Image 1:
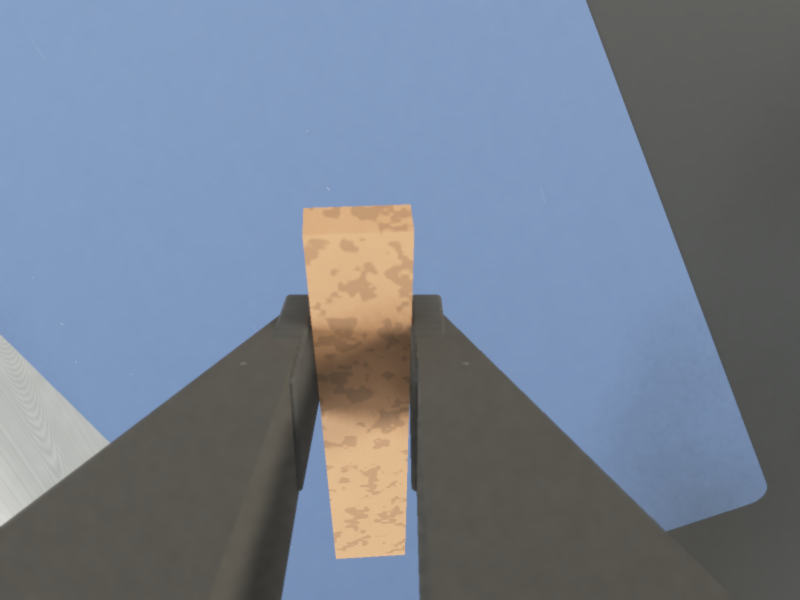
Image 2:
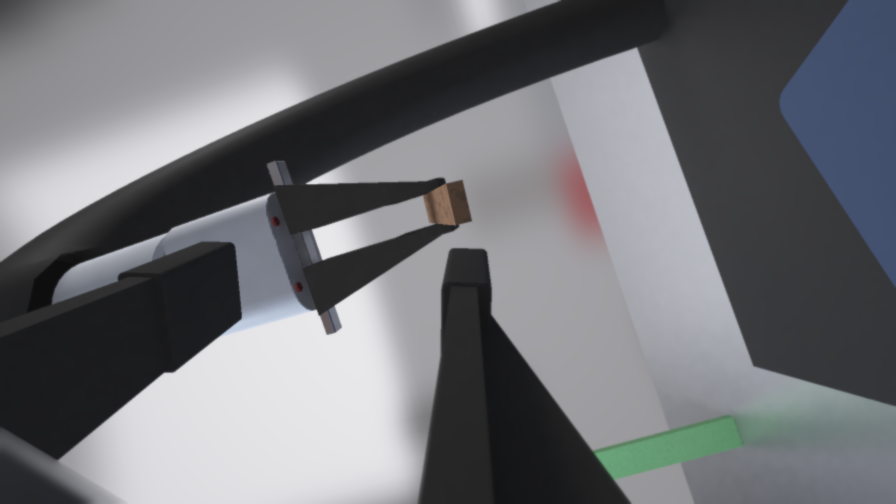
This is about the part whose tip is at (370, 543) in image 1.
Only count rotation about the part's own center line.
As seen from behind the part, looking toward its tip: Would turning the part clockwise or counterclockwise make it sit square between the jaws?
Clockwise
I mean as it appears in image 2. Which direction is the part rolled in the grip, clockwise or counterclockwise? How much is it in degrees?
Clockwise, 4 degrees
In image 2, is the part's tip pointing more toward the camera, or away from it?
Toward
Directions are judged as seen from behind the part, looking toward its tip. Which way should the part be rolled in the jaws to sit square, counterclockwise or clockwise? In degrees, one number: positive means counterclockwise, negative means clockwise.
-4
